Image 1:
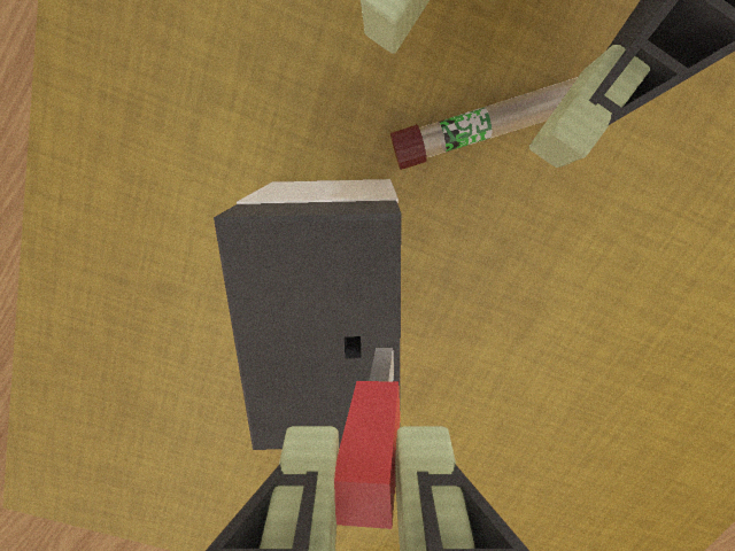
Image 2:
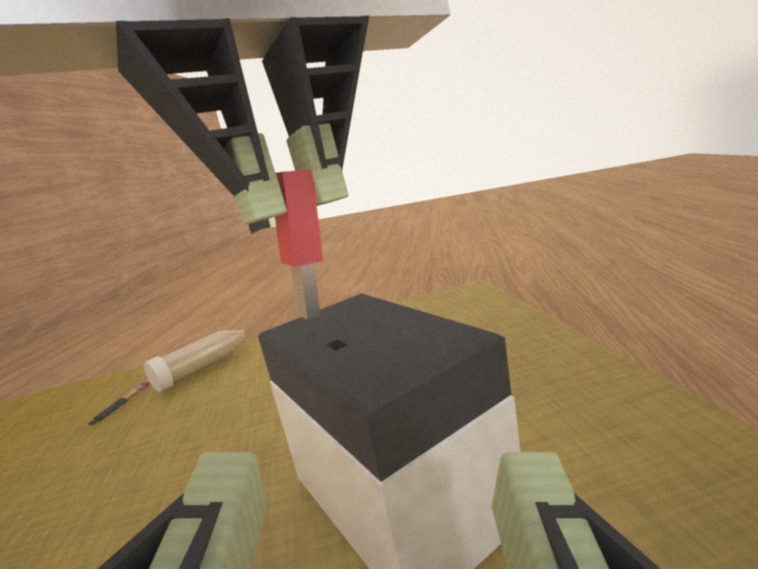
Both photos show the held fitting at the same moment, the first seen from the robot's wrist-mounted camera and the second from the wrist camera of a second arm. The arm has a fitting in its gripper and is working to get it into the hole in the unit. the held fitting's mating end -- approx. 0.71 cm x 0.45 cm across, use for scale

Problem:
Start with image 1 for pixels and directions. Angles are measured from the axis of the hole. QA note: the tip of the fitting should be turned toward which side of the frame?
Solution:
Left
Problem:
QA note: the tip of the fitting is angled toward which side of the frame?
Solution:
Right
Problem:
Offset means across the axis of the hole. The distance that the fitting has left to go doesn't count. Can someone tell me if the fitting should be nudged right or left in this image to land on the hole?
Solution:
It should be nudged left.
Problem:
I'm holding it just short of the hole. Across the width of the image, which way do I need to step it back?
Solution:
To the left.
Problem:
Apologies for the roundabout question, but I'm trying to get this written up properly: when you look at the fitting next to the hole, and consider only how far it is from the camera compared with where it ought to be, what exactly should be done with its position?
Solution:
Move it farther from the camera
